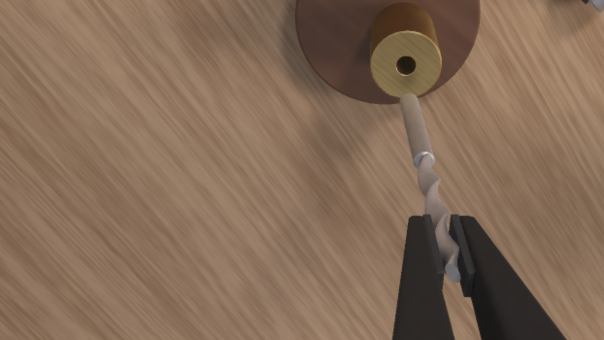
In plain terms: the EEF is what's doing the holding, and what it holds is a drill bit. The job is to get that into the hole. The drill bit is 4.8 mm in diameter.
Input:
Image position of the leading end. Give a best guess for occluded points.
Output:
(408, 100)
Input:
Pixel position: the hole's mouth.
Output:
(406, 65)
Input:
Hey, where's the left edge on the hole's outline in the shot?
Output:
(396, 67)
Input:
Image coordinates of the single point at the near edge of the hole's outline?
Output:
(405, 56)
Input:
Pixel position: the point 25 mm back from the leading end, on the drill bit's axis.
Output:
(420, 147)
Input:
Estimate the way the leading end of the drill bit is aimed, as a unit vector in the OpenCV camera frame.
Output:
[0.00, -0.51, 0.86]
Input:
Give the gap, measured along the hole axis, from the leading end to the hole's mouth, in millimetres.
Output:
7.8
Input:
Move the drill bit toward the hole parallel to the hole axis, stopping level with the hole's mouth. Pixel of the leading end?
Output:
(407, 89)
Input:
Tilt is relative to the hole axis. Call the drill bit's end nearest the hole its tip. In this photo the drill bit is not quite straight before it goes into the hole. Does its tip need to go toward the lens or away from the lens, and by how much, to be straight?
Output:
Away from the lens, 3.2°
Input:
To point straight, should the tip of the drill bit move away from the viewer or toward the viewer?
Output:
away
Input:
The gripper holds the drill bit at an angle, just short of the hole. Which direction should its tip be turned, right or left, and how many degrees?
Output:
Right, 3.5 degrees
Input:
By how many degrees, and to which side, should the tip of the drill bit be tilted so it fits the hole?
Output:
3.5° to the right
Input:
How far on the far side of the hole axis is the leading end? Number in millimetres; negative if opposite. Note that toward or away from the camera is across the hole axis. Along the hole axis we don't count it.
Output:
6.8
